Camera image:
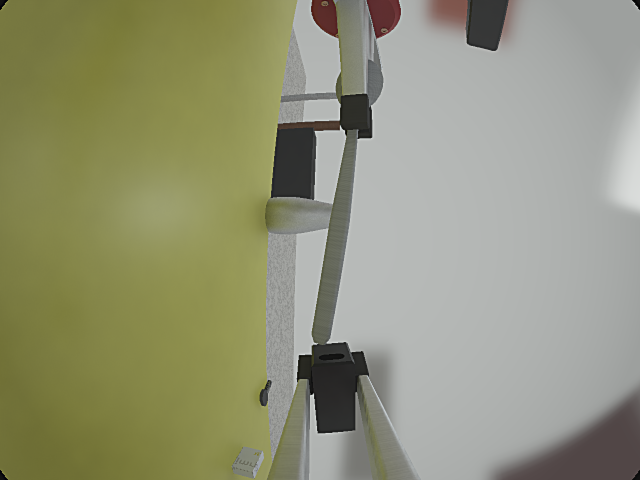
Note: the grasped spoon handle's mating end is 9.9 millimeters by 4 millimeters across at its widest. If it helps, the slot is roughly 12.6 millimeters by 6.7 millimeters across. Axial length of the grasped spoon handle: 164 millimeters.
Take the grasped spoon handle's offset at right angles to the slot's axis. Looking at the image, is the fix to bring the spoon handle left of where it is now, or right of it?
The fix is to bring it right.
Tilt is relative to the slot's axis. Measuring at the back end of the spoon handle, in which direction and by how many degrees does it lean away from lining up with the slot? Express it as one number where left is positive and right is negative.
-12°
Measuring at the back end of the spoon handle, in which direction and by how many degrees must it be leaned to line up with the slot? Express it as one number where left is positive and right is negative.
+12°
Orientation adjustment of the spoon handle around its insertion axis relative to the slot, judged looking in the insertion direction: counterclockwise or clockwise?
counterclockwise
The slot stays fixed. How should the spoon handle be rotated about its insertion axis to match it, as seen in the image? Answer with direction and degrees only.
counterclockwise 21 degrees
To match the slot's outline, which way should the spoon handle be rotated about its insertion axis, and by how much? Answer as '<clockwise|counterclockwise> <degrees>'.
counterclockwise 21
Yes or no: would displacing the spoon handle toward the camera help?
Yes
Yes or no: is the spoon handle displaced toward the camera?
No
